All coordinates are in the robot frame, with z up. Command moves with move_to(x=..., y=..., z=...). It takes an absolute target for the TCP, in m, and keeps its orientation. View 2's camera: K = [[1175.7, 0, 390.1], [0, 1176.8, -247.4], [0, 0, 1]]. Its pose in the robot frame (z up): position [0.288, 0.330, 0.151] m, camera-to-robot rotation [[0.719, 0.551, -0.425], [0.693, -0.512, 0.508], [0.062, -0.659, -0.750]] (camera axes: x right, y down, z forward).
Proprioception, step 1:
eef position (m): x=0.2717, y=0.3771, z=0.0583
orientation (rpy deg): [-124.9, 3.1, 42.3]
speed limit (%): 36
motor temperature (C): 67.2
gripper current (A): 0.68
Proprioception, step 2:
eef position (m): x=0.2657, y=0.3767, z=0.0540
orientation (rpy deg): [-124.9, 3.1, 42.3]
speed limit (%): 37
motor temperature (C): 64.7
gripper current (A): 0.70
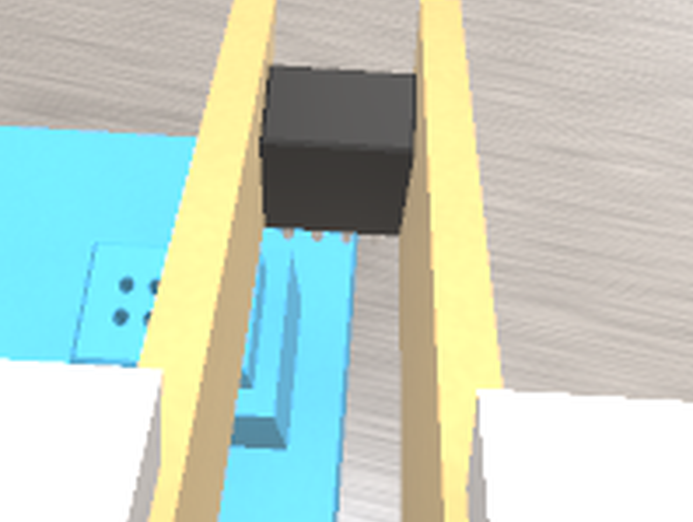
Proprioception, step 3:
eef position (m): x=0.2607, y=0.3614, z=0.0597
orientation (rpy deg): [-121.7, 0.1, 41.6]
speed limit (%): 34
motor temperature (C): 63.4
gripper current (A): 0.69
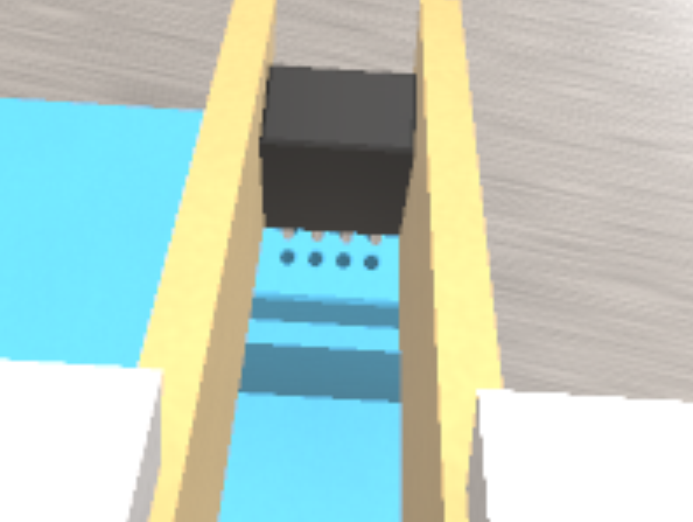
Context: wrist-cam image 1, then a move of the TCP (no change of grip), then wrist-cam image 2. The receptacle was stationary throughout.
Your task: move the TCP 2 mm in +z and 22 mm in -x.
move_to(x=0.2387, y=0.3614, z=0.0617)

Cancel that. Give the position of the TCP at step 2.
x=0.2657, y=0.3767, z=0.0540

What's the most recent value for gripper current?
0.69 A
